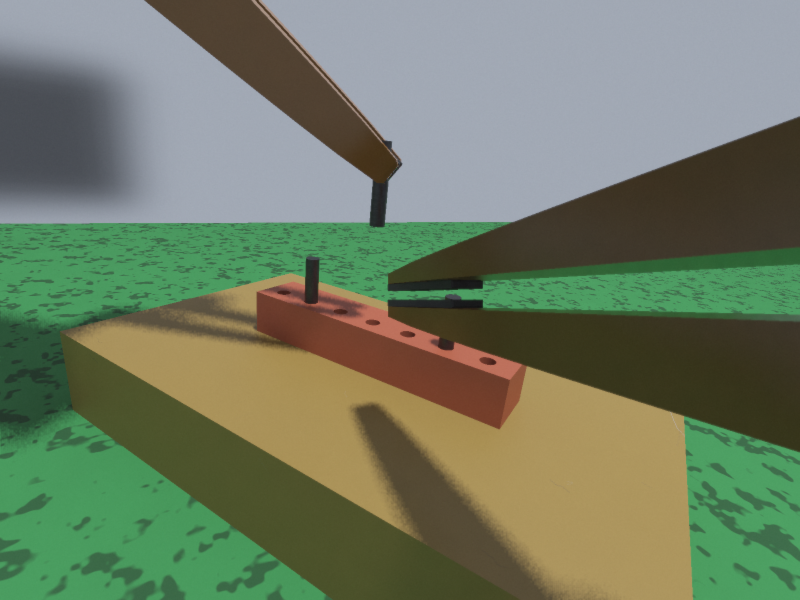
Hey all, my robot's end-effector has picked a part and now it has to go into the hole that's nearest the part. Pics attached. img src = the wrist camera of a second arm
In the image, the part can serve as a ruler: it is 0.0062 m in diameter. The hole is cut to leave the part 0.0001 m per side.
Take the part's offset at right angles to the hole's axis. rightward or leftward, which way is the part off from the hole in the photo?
leftward
